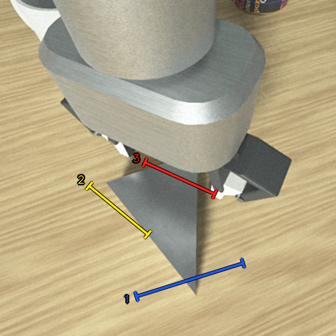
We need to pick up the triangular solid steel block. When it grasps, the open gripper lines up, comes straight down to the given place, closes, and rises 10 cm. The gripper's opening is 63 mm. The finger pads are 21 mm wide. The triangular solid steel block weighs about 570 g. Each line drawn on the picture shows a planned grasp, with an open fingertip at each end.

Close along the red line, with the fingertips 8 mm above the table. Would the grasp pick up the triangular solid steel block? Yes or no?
No
